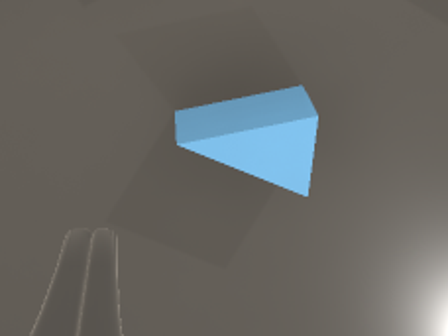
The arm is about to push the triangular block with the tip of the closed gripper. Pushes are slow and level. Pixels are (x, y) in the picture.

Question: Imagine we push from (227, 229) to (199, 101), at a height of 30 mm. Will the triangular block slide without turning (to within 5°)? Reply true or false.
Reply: false
